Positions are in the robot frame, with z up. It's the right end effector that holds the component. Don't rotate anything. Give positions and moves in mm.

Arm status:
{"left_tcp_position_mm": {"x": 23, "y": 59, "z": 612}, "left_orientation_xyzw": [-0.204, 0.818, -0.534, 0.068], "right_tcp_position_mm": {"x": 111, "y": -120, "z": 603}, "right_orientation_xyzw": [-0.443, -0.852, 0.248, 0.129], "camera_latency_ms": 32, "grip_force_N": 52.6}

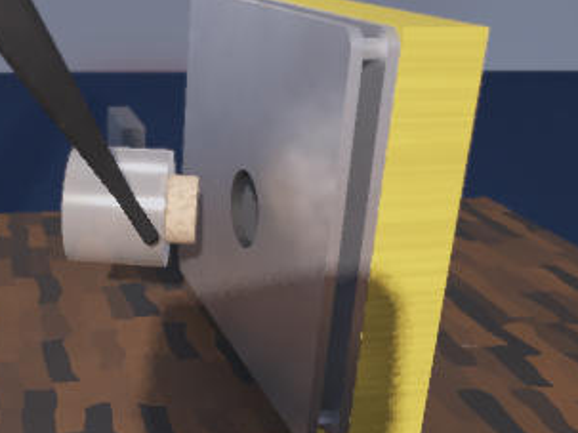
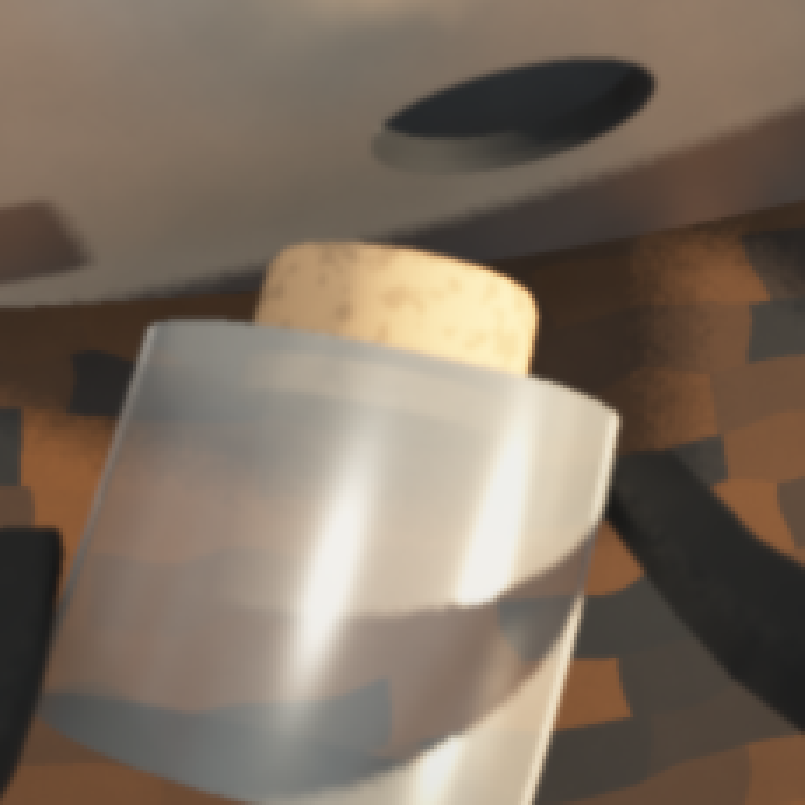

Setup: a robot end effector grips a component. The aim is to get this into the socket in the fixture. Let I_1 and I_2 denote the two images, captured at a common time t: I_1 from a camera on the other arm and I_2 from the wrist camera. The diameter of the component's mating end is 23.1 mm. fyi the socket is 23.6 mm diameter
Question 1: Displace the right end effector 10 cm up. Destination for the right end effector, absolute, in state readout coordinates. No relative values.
{"x": 111, "y": -120, "z": 703}

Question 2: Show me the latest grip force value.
52.6 N
